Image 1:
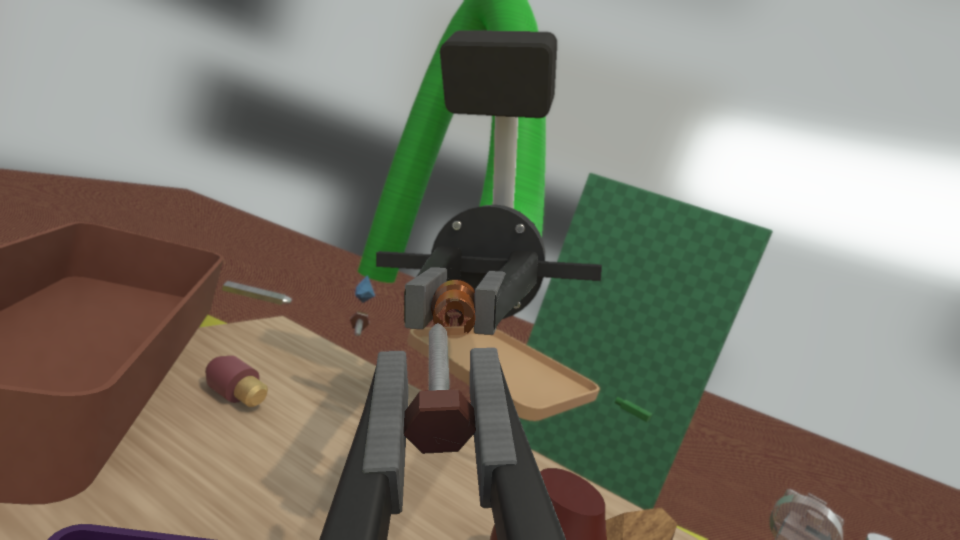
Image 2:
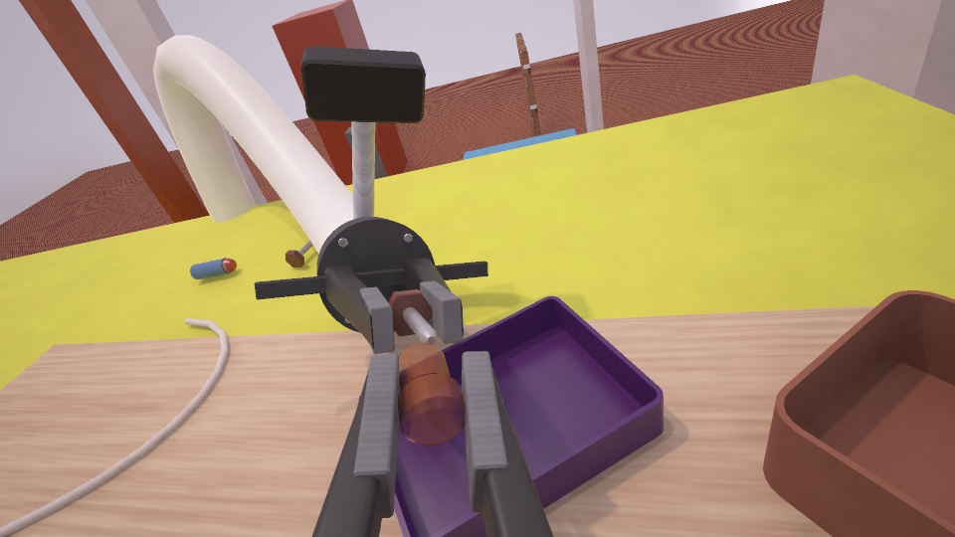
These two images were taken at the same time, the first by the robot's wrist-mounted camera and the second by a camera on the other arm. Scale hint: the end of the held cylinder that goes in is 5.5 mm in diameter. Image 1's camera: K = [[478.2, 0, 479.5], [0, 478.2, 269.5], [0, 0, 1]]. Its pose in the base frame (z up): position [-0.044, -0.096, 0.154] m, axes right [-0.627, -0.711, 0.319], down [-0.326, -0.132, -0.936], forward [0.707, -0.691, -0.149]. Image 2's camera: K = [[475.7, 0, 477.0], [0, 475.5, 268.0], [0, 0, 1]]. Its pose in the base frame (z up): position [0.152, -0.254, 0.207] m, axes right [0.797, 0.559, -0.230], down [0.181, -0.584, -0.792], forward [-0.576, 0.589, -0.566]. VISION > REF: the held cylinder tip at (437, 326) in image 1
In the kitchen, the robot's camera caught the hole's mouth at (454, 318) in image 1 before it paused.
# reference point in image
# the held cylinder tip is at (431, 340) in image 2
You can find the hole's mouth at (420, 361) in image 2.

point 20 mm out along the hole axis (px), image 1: (452, 337)
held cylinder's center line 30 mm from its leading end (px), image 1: (439, 401)
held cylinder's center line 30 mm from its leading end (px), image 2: (411, 316)
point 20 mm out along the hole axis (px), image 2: (410, 319)
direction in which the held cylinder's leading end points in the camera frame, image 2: [0.33, 0.14, -0.93]
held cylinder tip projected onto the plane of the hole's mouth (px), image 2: (436, 359)
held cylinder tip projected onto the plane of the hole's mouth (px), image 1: (439, 319)
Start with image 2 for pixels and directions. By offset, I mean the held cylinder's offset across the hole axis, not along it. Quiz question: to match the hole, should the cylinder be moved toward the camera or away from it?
Toward it
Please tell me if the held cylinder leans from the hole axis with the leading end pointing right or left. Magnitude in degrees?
right, 7.9°
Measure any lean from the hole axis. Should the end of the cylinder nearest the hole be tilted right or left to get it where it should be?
left
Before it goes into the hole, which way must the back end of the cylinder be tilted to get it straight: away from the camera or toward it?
The back end must be tilted 21.1° toward the camera.
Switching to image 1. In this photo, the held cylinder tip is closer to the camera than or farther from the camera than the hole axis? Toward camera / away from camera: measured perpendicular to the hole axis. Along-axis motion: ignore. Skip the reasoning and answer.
farther
